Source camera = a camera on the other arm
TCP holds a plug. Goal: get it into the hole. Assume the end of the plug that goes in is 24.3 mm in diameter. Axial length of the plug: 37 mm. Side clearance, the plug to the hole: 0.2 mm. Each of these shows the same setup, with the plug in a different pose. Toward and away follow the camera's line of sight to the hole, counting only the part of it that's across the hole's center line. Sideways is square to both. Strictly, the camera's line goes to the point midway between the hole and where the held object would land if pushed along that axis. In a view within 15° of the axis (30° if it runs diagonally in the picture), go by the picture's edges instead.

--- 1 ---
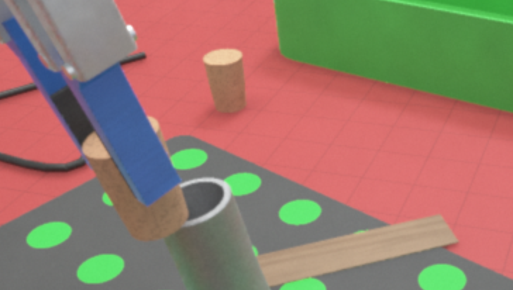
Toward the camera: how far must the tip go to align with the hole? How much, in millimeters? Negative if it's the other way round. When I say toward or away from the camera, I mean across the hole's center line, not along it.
-5.0

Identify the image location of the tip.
(159, 221)

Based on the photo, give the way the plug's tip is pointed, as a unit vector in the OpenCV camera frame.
[0.18, 0.78, 0.59]

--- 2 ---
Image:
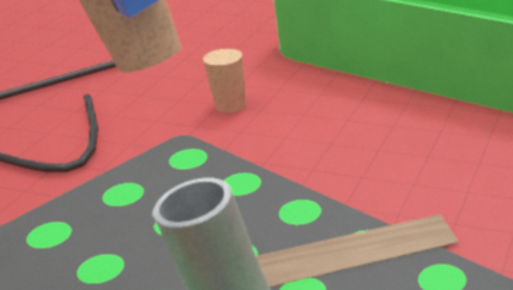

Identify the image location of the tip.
(150, 57)

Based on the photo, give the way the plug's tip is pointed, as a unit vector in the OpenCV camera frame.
[0.27, 0.82, 0.50]
